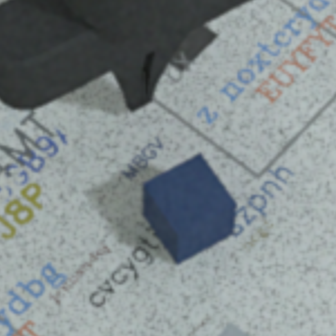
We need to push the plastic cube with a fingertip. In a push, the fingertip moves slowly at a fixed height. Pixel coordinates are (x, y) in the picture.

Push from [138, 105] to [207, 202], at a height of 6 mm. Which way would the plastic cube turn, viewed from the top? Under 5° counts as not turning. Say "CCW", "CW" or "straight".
CW
